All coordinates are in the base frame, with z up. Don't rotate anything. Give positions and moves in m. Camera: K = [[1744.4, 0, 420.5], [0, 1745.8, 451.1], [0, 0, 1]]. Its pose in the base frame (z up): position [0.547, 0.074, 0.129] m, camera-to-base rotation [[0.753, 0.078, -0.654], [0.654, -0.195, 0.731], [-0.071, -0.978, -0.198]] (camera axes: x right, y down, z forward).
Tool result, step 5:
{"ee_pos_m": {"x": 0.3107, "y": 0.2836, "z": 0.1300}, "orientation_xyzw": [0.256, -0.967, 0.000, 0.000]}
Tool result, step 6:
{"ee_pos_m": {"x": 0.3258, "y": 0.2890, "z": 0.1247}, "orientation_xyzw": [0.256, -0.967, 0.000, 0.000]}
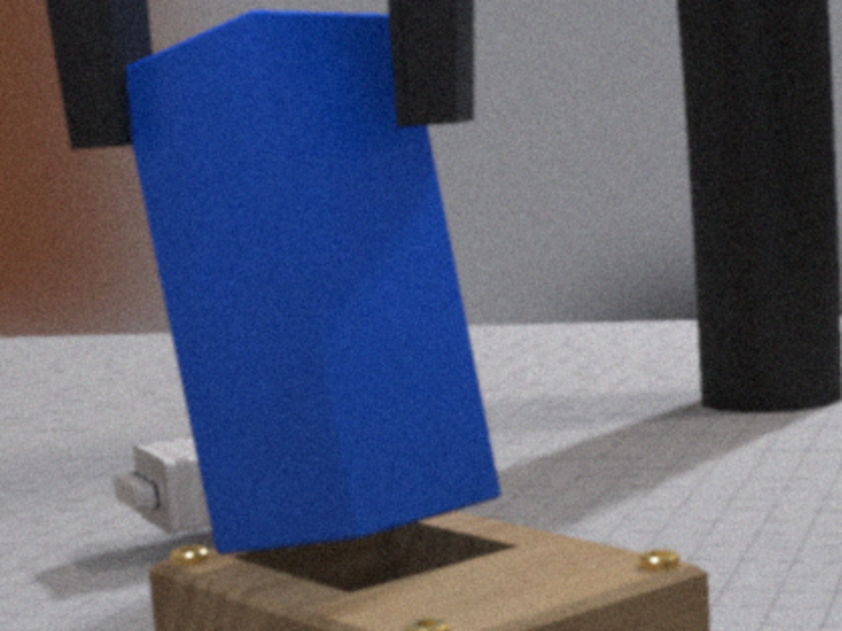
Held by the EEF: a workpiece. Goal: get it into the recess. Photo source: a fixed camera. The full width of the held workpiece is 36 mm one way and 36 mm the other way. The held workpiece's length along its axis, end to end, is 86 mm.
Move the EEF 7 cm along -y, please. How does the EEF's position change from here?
{"x": 0.0000, "y": -0.0700, "z": 0.0000}
